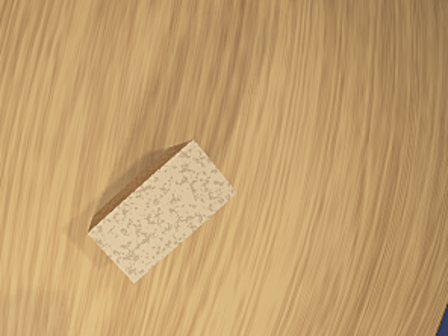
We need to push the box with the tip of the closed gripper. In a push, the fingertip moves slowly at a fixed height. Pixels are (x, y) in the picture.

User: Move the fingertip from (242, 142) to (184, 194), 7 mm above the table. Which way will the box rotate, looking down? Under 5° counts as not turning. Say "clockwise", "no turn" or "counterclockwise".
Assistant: clockwise
